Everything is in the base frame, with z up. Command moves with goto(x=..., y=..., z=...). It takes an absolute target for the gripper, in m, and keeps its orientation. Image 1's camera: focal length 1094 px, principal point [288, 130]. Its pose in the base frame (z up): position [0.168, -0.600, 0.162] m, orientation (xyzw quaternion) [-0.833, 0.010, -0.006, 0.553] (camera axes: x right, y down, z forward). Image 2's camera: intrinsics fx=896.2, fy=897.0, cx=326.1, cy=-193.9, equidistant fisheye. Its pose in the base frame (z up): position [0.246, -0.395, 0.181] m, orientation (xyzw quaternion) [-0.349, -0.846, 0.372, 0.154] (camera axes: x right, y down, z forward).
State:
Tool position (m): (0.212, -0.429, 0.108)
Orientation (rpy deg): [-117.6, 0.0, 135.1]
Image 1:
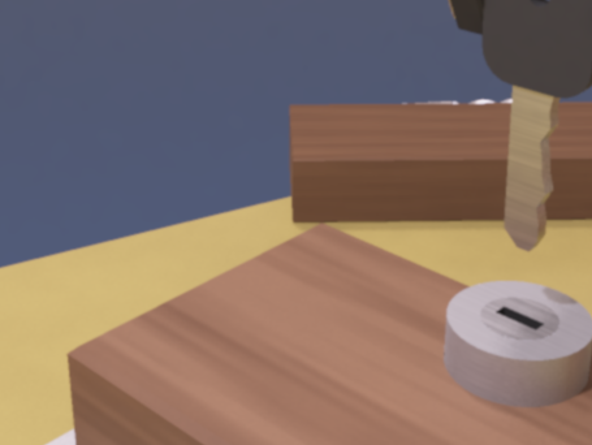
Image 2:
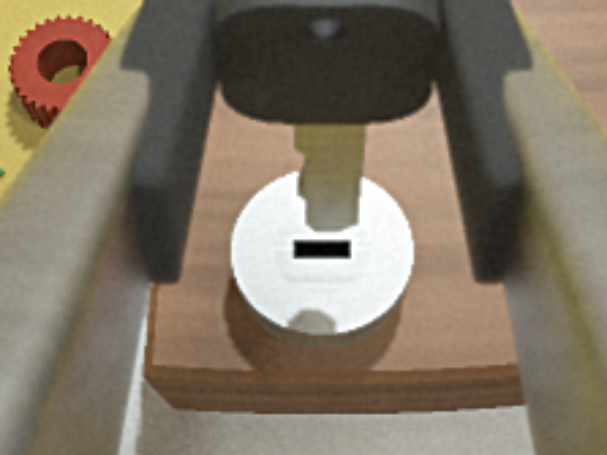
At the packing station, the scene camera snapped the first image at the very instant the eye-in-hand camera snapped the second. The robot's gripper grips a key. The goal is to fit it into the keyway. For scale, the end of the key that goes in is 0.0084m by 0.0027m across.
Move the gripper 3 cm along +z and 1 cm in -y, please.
goto(x=0.212, y=-0.439, z=0.138)

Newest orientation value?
[-117.6, 0.0, 135.1]

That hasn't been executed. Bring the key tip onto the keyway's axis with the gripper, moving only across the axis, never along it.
goto(x=0.212, y=-0.430, z=0.108)
